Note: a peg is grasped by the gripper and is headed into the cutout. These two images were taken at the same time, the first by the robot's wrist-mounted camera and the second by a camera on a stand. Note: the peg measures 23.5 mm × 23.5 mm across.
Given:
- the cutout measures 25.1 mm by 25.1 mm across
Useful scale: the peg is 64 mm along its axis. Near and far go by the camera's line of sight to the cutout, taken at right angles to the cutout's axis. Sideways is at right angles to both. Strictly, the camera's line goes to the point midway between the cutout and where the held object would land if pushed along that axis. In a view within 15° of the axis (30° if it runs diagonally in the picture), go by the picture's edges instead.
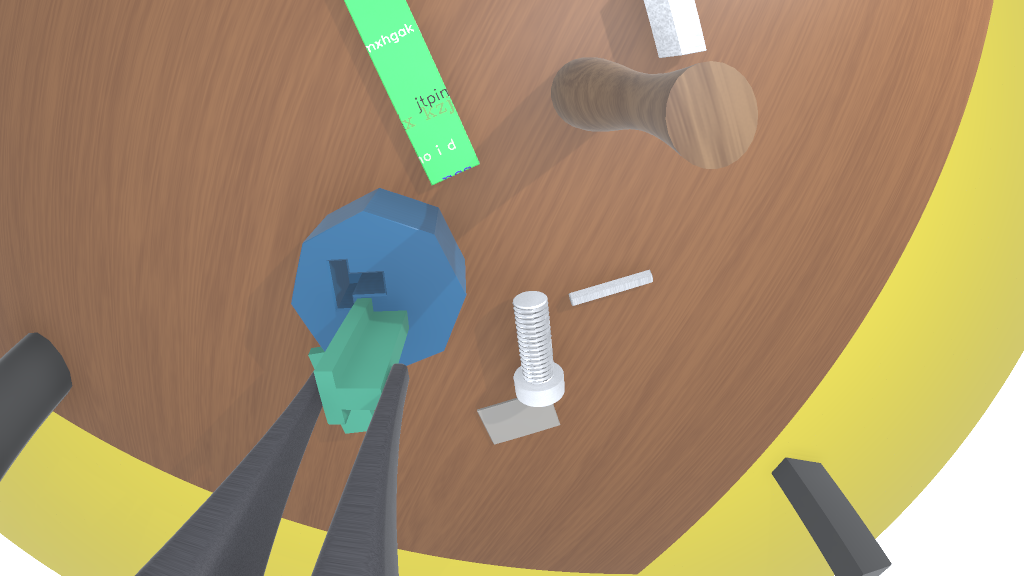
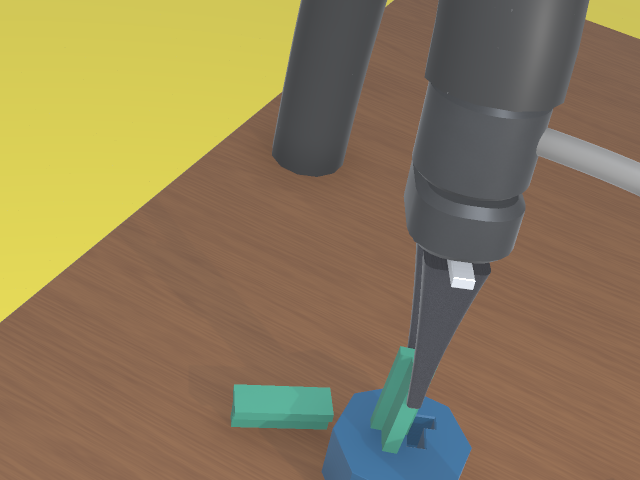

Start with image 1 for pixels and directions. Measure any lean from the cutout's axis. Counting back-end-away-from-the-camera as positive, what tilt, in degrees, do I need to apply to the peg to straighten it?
3.1 degrees
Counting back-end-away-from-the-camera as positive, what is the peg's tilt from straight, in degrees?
-3.1 degrees
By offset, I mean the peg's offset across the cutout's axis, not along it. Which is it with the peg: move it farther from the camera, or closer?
Move it closer to the camera, 11.3 mm.
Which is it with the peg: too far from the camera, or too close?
Too far from the camera, 11.3 mm.
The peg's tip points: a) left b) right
b
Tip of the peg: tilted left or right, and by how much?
Right by 4.2°
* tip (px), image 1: [384, 320]
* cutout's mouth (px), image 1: [357, 284]
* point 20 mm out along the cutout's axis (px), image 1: [348, 305]
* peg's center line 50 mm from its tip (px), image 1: [359, 377]
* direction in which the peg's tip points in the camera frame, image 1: [-0.07, -0.37, 0.93]
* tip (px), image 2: [388, 437]
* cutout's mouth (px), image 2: [415, 430]
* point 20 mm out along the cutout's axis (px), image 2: [422, 409]
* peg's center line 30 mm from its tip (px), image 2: [403, 404]
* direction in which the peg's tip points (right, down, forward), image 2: [-0.24, 0.77, 0.59]
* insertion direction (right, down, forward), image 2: [-0.16, 0.76, 0.63]
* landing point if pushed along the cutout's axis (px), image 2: [387, 440]
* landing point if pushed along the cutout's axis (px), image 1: [385, 316]
